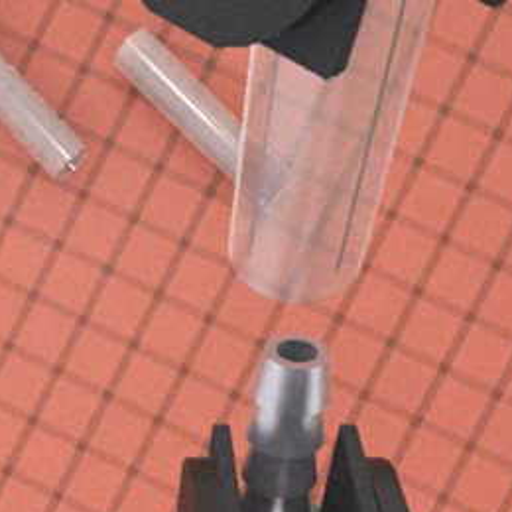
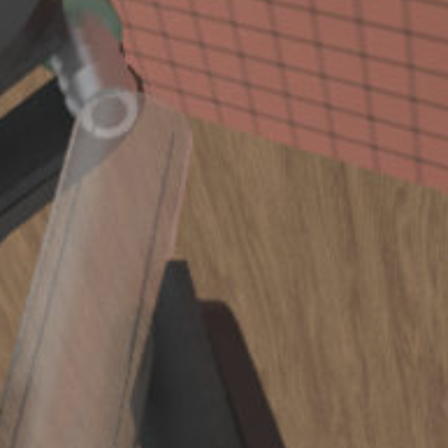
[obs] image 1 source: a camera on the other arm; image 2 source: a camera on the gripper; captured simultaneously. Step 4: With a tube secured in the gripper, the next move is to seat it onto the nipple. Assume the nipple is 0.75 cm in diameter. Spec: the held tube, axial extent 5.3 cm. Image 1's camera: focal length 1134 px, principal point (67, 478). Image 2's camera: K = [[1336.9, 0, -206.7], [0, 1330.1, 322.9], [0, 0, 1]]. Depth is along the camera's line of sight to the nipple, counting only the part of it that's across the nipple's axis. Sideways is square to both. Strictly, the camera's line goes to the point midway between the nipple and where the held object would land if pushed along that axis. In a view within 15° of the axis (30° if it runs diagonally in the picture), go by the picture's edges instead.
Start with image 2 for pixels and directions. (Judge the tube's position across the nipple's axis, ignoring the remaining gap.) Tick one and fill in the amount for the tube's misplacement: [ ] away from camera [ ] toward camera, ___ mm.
Toward camera, 2 mm
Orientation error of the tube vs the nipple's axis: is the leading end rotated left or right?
Right
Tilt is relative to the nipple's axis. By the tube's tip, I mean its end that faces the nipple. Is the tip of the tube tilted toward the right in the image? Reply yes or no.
yes
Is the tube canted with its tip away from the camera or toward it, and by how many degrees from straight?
Tip toward the camera, 4°
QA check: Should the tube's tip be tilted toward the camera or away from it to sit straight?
The tip should be tilted 4° away from the camera.
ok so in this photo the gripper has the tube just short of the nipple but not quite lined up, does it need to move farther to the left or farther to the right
farther to the left
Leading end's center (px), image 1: (295, 252)
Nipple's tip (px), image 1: (297, 350)
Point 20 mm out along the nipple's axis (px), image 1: (330, 132)
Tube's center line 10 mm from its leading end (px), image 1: (311, 167)
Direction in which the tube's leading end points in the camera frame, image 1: [0.05, 0.48, 0.87]
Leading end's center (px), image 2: (132, 135)
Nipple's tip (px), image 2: (109, 112)
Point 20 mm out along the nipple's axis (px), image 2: (150, 211)
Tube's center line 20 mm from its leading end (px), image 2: (100, 280)
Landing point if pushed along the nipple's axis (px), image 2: (115, 96)
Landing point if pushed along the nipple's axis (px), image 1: (282, 340)
